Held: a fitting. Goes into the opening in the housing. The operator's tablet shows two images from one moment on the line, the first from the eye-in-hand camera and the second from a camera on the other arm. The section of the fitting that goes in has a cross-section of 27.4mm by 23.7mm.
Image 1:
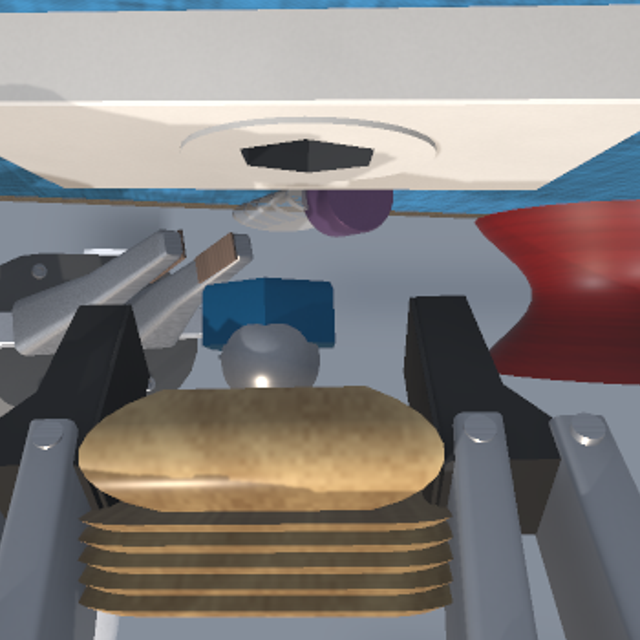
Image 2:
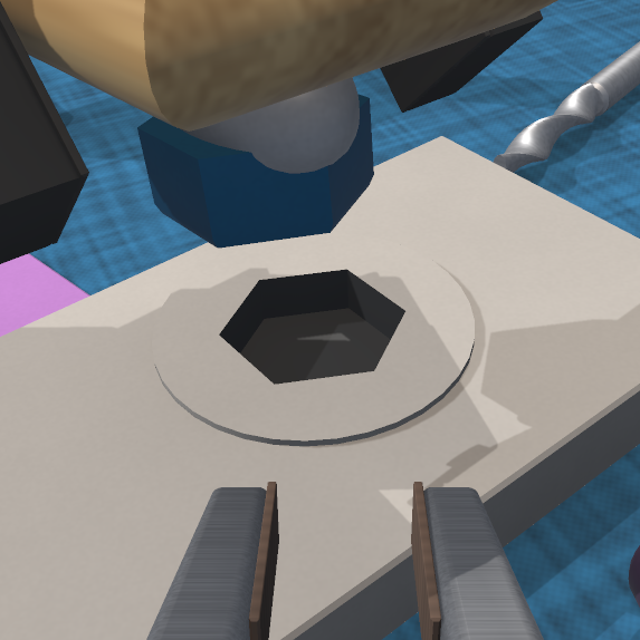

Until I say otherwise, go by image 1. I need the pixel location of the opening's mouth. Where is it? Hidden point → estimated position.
(307, 157)
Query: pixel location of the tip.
(269, 288)
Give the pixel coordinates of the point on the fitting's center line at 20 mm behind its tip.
(271, 396)
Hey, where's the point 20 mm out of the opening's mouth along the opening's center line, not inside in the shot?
(306, 262)
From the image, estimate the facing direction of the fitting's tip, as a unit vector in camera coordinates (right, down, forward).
[-0.02, -0.97, 0.22]
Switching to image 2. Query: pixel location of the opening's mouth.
(313, 322)
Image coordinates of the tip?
(266, 199)
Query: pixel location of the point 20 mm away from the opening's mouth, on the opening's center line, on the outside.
(304, 206)
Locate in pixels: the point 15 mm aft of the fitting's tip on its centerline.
(249, 77)
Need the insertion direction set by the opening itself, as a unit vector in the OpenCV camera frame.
[0.04, 0.71, 0.70]
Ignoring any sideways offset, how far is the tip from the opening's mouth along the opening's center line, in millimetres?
24.9 mm
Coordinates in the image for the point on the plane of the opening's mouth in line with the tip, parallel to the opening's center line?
(283, 349)
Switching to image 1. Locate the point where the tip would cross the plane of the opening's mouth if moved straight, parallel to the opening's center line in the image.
(272, 159)
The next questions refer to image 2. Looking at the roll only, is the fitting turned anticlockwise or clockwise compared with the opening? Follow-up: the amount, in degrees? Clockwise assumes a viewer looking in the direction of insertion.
0 deg
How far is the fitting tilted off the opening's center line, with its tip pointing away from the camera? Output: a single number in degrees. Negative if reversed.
-7
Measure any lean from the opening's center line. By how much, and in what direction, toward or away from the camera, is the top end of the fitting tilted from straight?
7° away from the camera
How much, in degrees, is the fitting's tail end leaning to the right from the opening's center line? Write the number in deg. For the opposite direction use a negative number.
-2
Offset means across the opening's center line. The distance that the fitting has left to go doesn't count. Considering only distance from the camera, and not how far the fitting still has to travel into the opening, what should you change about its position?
Move it farther from the camera
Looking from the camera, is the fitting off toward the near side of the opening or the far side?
Near side
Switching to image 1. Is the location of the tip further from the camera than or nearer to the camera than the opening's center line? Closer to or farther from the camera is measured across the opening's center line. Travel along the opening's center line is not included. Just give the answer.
Further
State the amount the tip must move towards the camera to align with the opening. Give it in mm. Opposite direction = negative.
2.2
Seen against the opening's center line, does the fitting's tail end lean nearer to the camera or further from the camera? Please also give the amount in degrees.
Nearer, 7 deg
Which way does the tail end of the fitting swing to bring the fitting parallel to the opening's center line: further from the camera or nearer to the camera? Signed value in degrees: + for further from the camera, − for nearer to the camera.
7
